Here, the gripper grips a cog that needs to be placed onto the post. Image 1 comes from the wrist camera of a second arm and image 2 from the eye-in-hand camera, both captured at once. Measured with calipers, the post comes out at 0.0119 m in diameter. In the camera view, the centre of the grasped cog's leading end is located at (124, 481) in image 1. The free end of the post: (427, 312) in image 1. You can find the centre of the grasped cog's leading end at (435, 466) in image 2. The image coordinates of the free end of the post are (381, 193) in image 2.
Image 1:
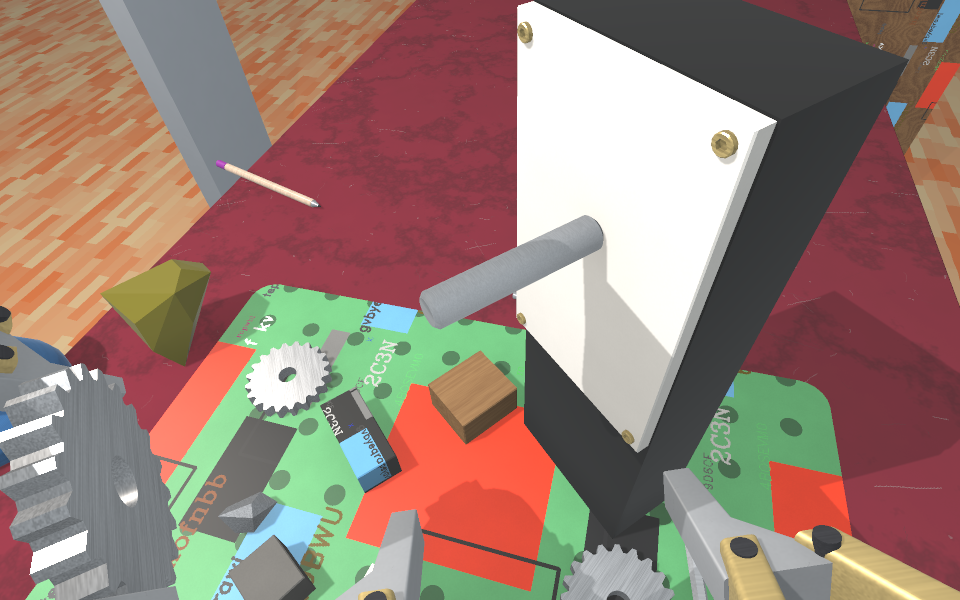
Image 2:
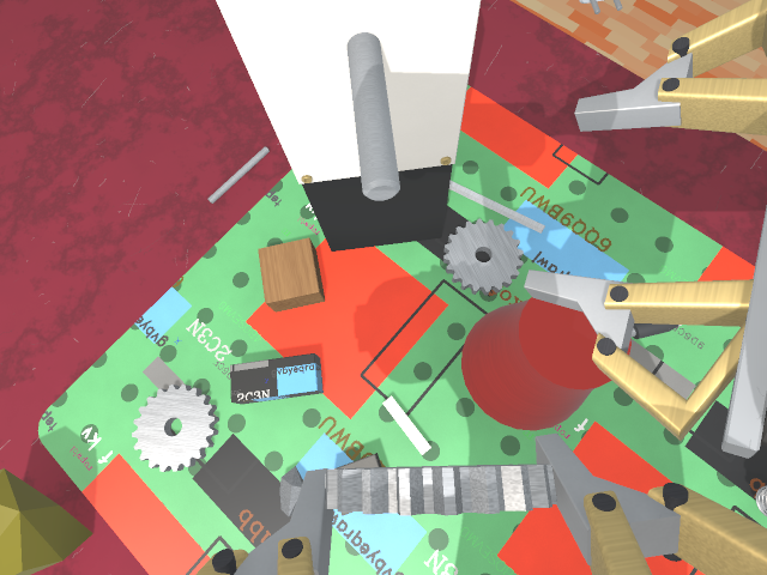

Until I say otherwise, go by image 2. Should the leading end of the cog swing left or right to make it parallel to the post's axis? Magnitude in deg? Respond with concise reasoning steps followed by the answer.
Leading end at (435, 466)
10 mm back along its center line: (438, 509)
If it were straight, that would be at (441, 508)
The difference has a component of 3.2 px left
At about 3.96 px/mm, that's 3.2 / 3.96 = 0.8 mm
Its tail end leans asin(0.8 / 10) = 5° that way, so its leading end points right
Answer: Left, 5°

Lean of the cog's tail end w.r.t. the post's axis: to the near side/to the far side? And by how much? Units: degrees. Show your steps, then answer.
If it were straight, the cog would be seen about 94° from end-on
It's seen about 90° from end-on
Its tail end leans 94 - 90 = 4° to the near side, so its leading end points to the far side
Answer: Near side, 4°

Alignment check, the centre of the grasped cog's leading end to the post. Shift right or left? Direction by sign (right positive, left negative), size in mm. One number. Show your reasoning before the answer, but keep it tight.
Leading end at (435, 466), post at (381, 193)
Gap along the axis ≈ 81.2 mm
Pushed straight on, it lands at (398, 192)
Its miss has a component of 16.6 px right
Scale that way ≈ 3.19 px/mm
Offset = 16.6 / 3.19 = 5.2 mm
Answer: -5.2

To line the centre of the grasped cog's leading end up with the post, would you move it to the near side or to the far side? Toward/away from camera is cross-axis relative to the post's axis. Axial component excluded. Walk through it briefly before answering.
Image 2: leading end at (435, 466), post at (381, 193)
Image 1: leading end at (124, 481), post at (427, 312)
Let g be the gap along the axis, d the offset away from image 2's camera, and s the offset to the right in image 2
s ≈ 5.2 mm
In image 2 it looks 71.0 mm out along the axis: 0.87 g + 0.49 d - 0.01 s = 71.0
In image 1 it looks 4.4 mm across the axis (down is positive): 0.65 d + 0.76 s = 4.4
Solving: g = 81.3 mm, d = 0.7 mm
Answer: Near side

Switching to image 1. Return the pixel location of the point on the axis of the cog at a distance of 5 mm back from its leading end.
(100, 490)

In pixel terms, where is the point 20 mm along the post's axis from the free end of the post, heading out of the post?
(361, 344)

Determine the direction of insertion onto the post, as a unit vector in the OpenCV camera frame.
[0.85, -0.42, 0.32]

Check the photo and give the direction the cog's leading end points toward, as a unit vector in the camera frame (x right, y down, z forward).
[0.89, -0.33, 0.31]

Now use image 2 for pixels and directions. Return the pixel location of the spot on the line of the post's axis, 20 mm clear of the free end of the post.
(389, 252)

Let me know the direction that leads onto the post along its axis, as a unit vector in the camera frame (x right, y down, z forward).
[-0.11, -0.95, 0.31]

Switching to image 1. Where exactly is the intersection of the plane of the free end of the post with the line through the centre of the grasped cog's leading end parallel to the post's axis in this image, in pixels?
(436, 325)

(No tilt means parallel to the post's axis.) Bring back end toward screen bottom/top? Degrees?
Toward screen bottom, 6°

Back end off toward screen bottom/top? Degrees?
Toward screen top, 6°

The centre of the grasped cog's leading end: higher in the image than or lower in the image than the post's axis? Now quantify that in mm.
Lower, 4.4 mm

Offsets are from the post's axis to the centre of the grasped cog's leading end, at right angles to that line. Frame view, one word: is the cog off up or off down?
down

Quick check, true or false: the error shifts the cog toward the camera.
True
